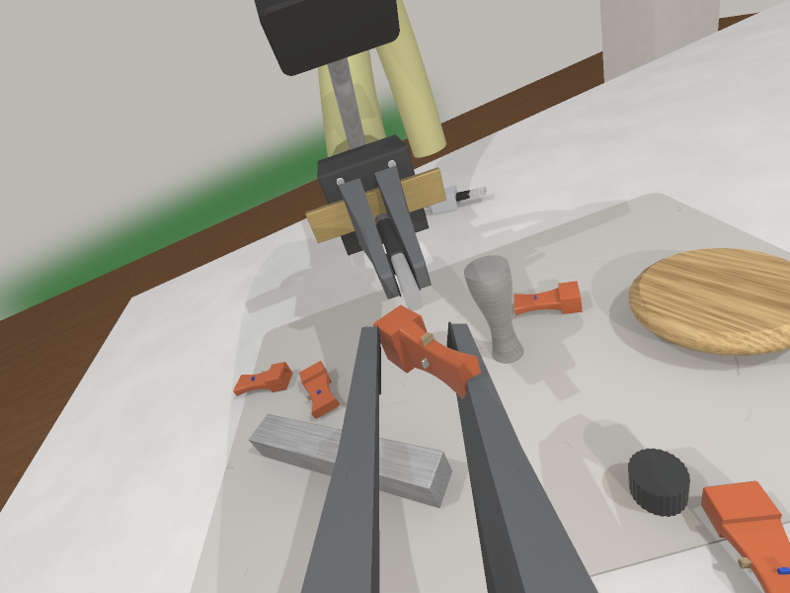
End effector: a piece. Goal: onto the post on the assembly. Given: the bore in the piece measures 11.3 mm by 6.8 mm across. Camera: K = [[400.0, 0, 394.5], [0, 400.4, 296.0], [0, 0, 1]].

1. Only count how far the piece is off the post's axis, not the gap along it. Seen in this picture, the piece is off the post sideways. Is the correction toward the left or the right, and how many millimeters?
Toward the right, 11 mm
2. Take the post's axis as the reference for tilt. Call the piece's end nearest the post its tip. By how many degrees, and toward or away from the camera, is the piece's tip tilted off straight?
2 degrees, away from the camera.
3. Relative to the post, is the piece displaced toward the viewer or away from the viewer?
Away from the viewer
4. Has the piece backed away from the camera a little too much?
Yes
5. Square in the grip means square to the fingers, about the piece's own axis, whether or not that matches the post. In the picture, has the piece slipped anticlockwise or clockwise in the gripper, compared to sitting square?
anticlockwise
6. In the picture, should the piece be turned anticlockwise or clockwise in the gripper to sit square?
clockwise
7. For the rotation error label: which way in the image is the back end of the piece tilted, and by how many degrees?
Right, 26°
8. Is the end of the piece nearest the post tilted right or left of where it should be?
left
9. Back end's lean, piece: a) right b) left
a
